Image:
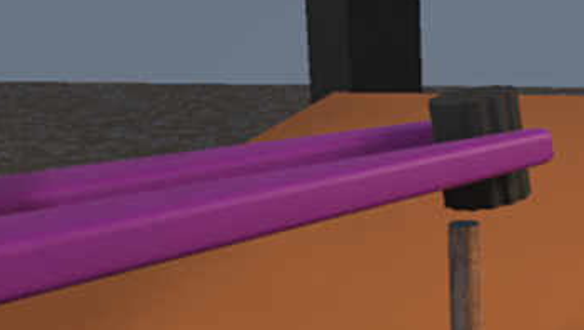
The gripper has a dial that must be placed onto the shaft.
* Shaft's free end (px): (463,223)
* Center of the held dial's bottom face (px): (487,199)
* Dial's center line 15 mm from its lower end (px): (474,107)
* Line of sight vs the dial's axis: 76°
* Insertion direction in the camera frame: [0.02, 0.95, 0.31]
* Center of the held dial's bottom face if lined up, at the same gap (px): (463,200)
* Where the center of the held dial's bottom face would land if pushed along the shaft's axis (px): (488,222)
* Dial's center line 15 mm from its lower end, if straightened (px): (486,106)
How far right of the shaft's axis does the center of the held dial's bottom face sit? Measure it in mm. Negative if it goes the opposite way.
4
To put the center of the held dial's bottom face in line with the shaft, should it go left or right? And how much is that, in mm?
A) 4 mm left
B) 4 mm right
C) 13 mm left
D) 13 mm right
A
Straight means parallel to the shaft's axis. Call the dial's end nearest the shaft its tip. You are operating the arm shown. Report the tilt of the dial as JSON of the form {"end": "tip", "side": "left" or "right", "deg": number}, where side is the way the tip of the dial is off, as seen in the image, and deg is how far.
{"end": "tip", "side": "right", "deg": 8}
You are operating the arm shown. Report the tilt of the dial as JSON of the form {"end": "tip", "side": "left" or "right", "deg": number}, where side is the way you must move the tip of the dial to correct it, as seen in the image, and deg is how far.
{"end": "tip", "side": "left", "deg": 8}
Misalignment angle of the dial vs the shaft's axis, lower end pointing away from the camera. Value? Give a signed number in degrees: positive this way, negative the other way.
0
